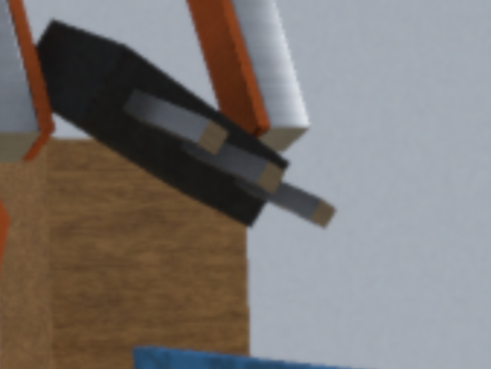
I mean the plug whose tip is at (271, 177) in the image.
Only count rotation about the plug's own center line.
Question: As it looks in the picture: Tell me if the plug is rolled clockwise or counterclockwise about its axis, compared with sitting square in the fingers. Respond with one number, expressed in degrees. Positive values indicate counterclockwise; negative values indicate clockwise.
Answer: -31
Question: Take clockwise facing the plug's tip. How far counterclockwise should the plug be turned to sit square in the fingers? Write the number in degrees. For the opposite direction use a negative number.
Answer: 31
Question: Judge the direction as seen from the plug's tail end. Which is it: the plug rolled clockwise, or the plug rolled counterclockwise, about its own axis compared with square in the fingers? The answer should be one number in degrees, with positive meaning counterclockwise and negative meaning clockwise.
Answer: 31
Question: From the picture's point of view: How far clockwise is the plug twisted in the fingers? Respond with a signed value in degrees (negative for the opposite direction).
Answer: 31
